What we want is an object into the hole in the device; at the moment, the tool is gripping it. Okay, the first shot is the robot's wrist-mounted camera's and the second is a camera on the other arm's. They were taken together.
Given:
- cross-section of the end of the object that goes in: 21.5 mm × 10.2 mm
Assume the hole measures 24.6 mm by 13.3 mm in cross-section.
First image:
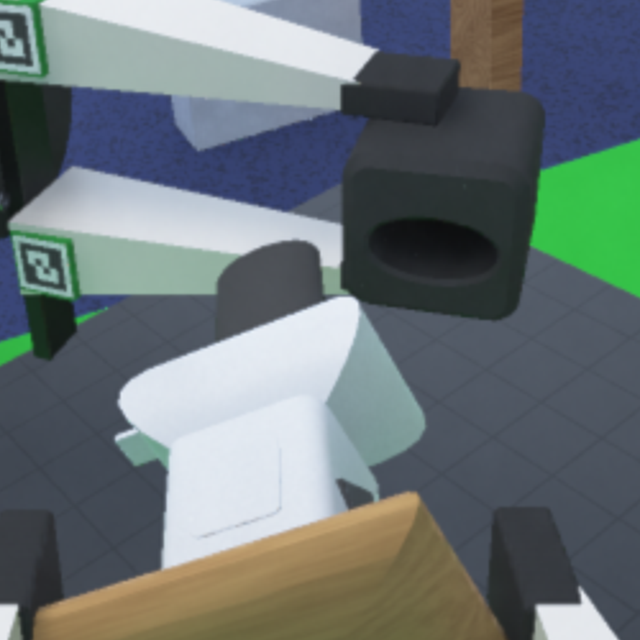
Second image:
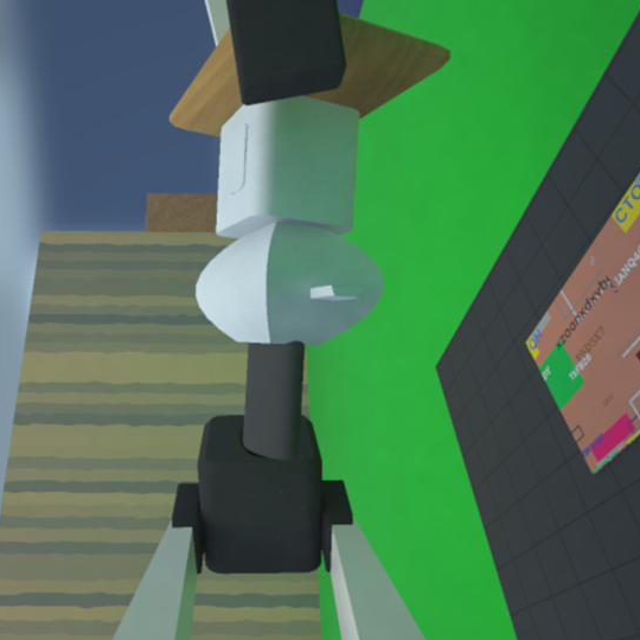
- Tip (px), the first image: (267, 266)
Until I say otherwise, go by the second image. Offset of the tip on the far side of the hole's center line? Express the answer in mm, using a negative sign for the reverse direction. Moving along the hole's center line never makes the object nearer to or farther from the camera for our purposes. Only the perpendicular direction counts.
-29.2
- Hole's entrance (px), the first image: (431, 251)
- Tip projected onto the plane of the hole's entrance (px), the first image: (283, 237)
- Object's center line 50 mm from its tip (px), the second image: (280, 238)
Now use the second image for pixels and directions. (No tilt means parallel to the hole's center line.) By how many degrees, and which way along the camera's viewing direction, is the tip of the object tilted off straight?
17.4° toward the camera
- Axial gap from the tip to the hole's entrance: 11.1 mm
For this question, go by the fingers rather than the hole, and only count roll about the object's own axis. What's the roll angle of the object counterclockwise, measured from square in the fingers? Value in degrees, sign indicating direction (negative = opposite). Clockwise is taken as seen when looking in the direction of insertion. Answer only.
25.3
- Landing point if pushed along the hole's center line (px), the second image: (270, 490)
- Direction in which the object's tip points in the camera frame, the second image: [-0.05, 1.00, 0.03]
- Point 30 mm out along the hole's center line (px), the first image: (401, 342)
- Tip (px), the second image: (269, 450)
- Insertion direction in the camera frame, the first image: [0.34, -0.50, 0.80]
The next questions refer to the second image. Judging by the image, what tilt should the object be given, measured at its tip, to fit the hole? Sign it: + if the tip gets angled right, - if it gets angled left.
4.8°
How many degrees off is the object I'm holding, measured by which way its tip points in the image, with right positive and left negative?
-4.8°
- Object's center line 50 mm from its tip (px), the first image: (273, 462)
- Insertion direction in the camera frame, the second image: [0.05, 0.95, 0.32]
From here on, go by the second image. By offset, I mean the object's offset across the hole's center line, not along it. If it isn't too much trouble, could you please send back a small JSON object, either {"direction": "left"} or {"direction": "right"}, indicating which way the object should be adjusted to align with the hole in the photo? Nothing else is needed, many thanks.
{"direction": "left"}
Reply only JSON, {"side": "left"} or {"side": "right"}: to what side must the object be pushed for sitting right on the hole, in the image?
{"side": "left"}
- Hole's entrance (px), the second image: (264, 435)
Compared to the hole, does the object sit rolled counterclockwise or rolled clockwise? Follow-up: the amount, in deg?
Counterclockwise, 23.8°
